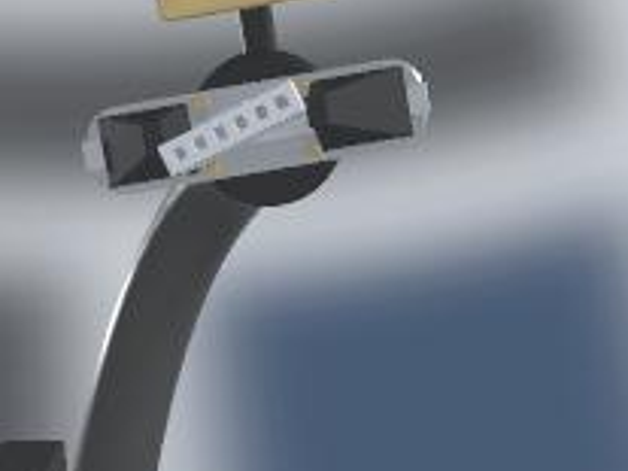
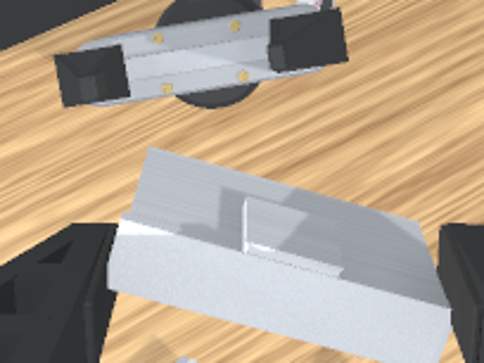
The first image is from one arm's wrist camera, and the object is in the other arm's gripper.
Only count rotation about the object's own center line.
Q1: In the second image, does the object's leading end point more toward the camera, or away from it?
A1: away
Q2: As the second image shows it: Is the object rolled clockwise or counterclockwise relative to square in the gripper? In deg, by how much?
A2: clockwise, 17 degrees
